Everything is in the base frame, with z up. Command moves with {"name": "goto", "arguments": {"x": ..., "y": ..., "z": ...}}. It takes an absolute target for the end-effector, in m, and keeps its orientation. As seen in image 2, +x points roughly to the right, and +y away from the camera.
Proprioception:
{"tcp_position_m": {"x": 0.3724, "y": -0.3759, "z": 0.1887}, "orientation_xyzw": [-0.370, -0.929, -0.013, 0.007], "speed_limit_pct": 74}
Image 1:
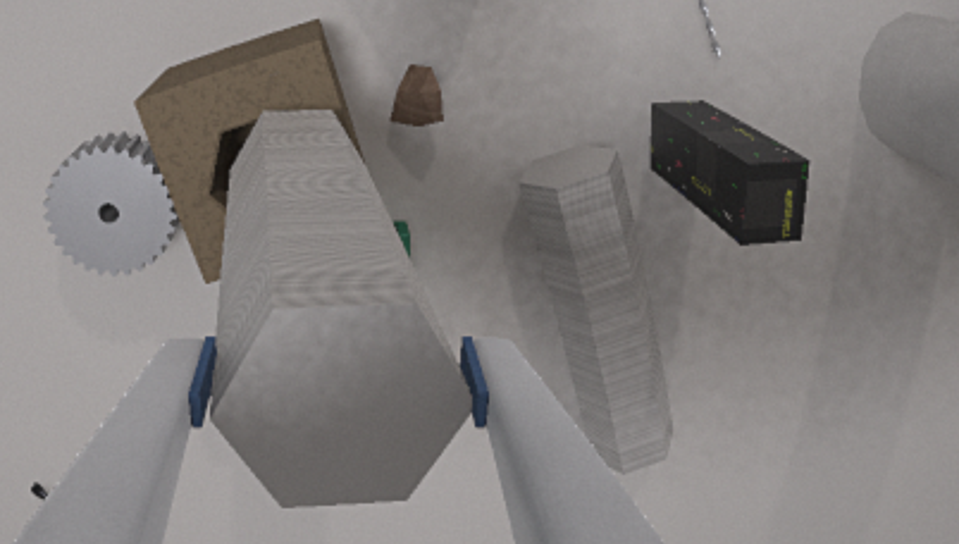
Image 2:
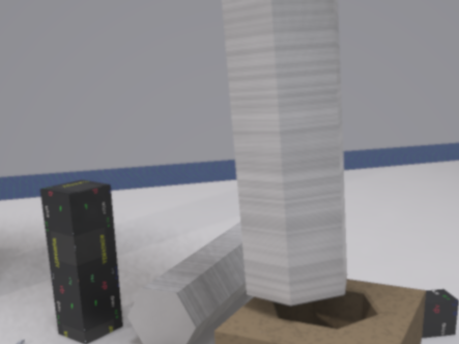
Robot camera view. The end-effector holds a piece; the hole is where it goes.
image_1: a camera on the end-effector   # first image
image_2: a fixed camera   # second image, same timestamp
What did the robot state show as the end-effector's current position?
{"x": 0.3724, "y": -0.3759, "z": 0.1887}
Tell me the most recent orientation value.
[-0.370, -0.929, -0.013, 0.007]
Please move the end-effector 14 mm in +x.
{"name": "goto", "arguments": {"x": 0.3864, "y": -0.3759, "z": 0.1887}}
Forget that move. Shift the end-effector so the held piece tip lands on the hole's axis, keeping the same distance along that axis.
{"name": "goto", "arguments": {"x": 0.3819, "y": -0.3783, "z": 0.1887}}
